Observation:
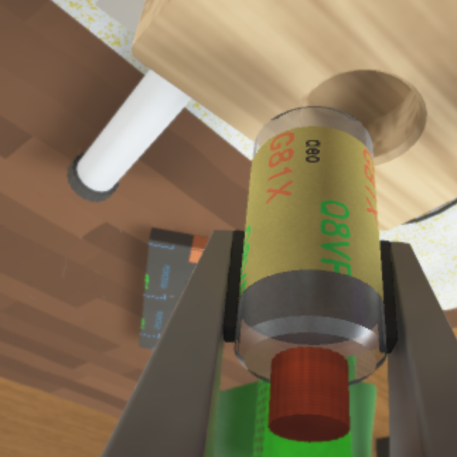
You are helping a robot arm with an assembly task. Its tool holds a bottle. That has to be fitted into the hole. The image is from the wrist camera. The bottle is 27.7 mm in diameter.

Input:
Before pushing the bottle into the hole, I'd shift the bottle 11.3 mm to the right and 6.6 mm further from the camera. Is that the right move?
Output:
Not yet. Tilt the bottle's tail end 2.5° further from the camera, pivoting on its leading end. Then make that move, and push it straight in.
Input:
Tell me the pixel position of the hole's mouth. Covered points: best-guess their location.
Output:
(359, 123)
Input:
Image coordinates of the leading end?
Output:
(312, 147)
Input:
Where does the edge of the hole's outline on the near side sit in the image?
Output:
(361, 74)
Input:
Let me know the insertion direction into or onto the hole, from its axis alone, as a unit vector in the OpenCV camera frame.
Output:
[0.07, -0.85, 0.53]
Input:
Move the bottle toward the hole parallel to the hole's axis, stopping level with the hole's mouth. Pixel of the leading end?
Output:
(314, 104)
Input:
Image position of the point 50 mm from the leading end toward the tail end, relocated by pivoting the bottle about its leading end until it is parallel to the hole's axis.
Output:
(305, 340)
